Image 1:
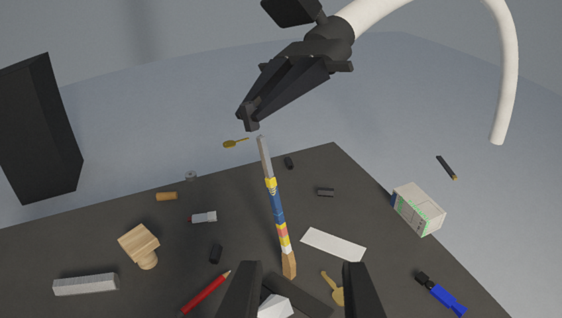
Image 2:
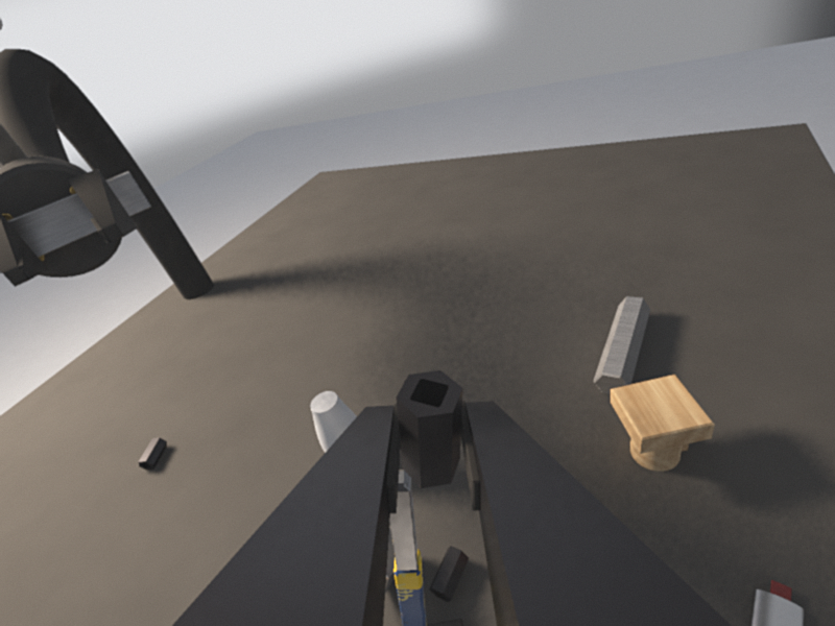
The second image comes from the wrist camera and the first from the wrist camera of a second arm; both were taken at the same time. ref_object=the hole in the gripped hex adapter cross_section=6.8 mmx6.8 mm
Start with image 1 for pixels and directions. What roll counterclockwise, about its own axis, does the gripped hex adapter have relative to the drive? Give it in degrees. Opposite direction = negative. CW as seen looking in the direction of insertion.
-22
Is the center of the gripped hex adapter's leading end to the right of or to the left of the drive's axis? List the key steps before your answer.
Leading end at (252, 129), drive at (260, 135)
Gap along the axis ≈ 4.8 mm
Pushed straight on, it lands at (254, 134)
Its miss has a component of 5.8 px left
Scale that way ≈ 1.11 px/mm
Offset = 5.8 / 1.11 = 5.2 mm
=> left
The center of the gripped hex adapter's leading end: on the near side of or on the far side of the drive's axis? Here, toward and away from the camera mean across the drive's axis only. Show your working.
Image 1: leading end at (252, 129), drive at (260, 135)
Image 2: leading end at (431, 464), drive at (397, 477)
Let g be the gap along the axis, d the offset away from image 1's camera, and s the offset to the right in image 1
s ≈ -5.2 mm
In image 1 it looks 7.0 mm out along the axis: 0.94 g + 0.35 d = 7.0
In image 2 it looks 1.7 mm out along the axis: 0.57 g - 0.58 d - 0.58 s = 1.7
Solving: g = 4.8 mm, d = 7.0 mm
=> far side
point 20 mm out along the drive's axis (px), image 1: (255, 114)
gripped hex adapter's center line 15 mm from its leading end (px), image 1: (249, 113)
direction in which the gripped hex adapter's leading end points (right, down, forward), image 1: [0.19, 0.89, 0.41]
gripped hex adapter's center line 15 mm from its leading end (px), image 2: (430, 423)
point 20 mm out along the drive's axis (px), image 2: (390, 424)
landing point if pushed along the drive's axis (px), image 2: (431, 476)
